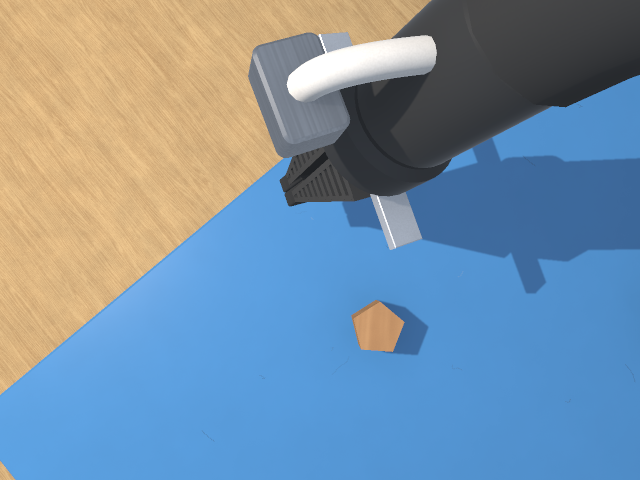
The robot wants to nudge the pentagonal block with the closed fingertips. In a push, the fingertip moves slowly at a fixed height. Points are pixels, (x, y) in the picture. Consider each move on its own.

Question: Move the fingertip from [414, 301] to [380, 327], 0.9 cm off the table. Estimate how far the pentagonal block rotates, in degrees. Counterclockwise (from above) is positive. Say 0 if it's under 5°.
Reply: -31

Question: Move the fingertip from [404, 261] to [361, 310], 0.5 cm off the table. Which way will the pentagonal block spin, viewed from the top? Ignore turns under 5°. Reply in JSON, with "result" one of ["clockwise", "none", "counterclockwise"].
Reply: {"result": "counterclockwise"}

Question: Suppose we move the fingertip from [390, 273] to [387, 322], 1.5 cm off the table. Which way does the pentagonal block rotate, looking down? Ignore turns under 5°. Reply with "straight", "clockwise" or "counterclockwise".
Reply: clockwise

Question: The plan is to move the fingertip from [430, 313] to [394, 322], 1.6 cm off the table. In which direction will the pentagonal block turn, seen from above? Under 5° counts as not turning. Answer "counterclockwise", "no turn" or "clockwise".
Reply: no turn
